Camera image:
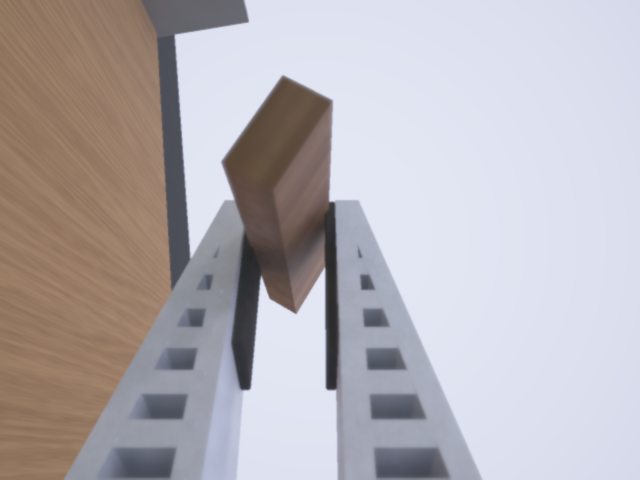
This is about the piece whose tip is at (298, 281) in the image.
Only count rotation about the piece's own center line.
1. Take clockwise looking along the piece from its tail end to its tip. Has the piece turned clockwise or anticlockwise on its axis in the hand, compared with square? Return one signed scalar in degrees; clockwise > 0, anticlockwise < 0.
30
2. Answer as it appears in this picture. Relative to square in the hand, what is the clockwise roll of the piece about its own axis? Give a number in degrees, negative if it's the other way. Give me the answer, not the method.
30
